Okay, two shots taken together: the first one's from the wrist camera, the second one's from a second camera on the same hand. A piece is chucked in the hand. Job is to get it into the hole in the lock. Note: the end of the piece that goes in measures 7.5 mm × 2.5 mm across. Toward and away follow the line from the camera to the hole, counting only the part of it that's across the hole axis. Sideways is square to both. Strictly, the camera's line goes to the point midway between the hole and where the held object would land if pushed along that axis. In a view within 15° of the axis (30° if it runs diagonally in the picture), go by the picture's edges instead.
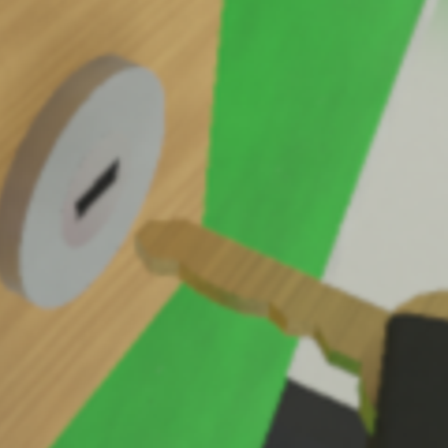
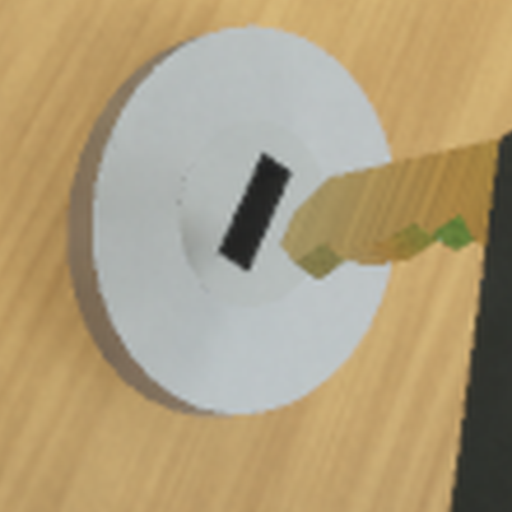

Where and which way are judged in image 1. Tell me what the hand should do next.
Move the piece 2 mm up in the image and 2 mm away from the camera. Then guide it straight in.

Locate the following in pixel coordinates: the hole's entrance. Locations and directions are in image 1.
[97, 189]

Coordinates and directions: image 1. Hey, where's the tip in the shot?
[140, 236]

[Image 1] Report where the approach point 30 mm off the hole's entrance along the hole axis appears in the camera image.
[352, 308]

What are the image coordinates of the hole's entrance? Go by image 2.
[255, 211]

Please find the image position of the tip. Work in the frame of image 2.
[298, 237]

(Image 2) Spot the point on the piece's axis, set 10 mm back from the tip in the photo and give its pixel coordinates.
[382, 221]

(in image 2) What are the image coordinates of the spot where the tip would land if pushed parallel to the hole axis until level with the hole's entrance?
[241, 249]

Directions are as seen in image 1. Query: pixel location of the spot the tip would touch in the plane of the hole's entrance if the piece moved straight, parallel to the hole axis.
[81, 206]
